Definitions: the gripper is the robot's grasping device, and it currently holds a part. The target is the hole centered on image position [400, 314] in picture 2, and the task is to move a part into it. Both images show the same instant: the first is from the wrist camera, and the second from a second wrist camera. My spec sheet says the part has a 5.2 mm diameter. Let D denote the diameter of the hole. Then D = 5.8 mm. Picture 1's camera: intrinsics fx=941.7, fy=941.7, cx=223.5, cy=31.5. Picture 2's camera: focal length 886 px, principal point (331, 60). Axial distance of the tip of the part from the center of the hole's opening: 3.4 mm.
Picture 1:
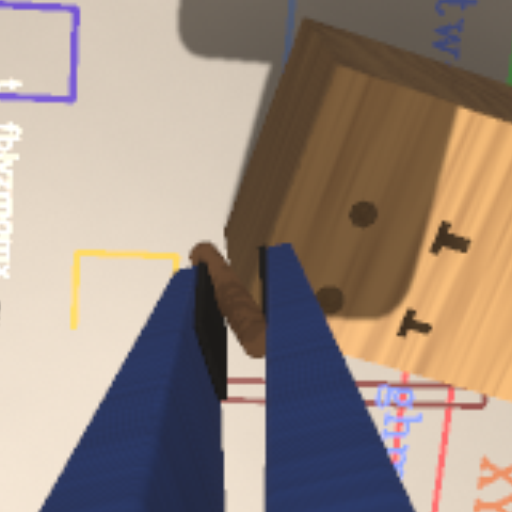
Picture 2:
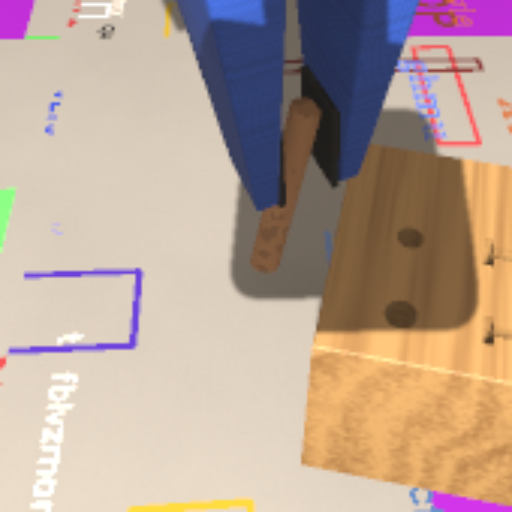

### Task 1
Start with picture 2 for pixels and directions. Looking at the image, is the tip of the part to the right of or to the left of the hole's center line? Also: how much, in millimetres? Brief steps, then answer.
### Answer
Tip at (264, 262), hole at (400, 314)
Gap along the axis ≈ 3.4 mm
Pushed straight in, it lands at (264, 274)
Its miss has a component of 140.1 px left
Scale that way ≈ 5.66 px/mm
Offset = 140.1 / 5.66 = 24.8 mm
Answer: left, 24.8 mm
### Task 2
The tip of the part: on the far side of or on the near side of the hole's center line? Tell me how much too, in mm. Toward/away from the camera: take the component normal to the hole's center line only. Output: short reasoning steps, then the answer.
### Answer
Picture 2: tip at (264, 262), hole at (400, 314)
Picture 1: tip at (203, 255), hole at (328, 300)
Let g be the gap along the axis, d the offset away from picture 2's camera, and s the offset to the right in picture 2
s ≈ -24.7 mm
In picture 2 it looks 3.4 mm out along the axis: 0.59 g + 0.8 d + 0.1 s = 3.4
In picture 1 it looks -13.7 mm out along the axis: 0.51 g - 0.72 d + 0.48 s = -13.7
Solving: g = 3.3 mm, d = 4.9 mm
Answer: far side, 4.9 mm
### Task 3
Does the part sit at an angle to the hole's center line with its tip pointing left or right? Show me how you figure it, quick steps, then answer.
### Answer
Tip at (264, 262)
30 mm back along its center line: (301, 126)
If it were straight, that would be at (268, 139)
The difference has a component of 28.8 px right
At about 6.32 px/mm, that's 28.8 / 6.32 = 4.6 mm
Its tail end leans asin(4.6 / 30) = 9° that way, so its tip points left
Answer: left
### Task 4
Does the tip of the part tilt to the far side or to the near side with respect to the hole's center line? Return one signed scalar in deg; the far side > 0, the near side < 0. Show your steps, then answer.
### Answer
If it were straight, the part would be seen about 39° from end-on
It's seen about 47° from end-on
Its tail end leans 47 - 39 = 8° to the far side, so its tip points to the near side
Answer: -8
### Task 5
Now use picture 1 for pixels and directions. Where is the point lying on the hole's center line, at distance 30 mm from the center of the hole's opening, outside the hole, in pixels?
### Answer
(363, 401)
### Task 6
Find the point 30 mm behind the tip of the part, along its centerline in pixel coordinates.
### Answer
(252, 328)
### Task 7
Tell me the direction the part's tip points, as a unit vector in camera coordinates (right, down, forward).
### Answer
[-0.25, -0.12, 0.96]
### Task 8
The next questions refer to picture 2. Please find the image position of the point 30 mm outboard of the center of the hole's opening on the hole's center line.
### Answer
(423, 196)
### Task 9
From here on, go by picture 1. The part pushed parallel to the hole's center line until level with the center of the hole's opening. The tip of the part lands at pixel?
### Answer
(203, 246)
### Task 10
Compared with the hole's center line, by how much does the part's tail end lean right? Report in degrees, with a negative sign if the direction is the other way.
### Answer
12
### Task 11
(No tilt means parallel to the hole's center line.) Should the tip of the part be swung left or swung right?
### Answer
It should be swung right.
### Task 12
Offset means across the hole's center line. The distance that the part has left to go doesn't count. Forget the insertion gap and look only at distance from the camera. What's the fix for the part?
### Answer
Move it away from the camera.
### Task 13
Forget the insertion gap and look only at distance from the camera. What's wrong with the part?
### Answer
Too close to the camera.
